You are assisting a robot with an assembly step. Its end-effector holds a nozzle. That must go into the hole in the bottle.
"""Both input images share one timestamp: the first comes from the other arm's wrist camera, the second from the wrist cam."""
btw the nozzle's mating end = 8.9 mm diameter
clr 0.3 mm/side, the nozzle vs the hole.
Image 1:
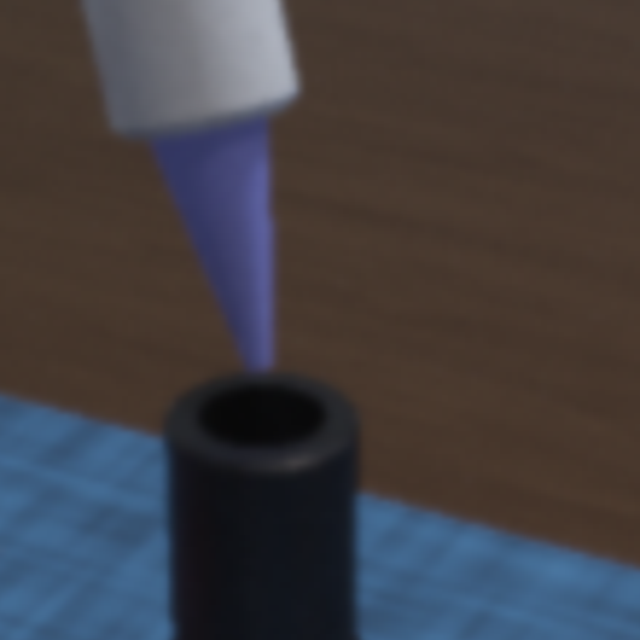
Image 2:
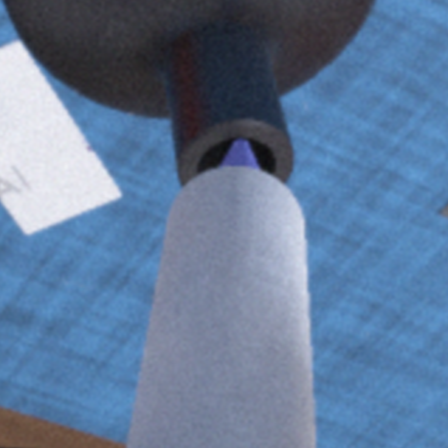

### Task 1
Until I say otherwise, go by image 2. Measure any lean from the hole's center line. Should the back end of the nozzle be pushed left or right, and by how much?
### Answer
Right, 6°
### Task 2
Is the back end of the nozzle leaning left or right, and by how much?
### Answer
Left, 6°
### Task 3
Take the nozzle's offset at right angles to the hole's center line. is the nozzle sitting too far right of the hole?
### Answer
yes
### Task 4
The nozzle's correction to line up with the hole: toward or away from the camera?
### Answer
Away
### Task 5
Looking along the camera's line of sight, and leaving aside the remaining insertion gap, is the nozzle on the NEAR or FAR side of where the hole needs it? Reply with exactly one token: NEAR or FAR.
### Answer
NEAR
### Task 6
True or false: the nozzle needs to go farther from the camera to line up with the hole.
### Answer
True
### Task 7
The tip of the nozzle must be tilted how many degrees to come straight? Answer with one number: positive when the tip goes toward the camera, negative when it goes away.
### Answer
+20°
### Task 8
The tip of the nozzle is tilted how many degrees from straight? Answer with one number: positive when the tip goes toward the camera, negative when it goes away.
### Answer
-20°
